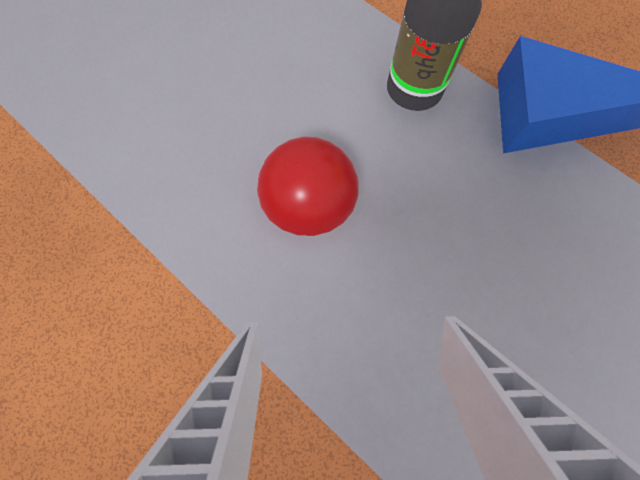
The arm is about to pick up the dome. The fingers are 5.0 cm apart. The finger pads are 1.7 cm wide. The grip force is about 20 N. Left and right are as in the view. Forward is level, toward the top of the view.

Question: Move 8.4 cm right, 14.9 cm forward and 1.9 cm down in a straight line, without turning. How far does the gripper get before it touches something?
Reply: All the way
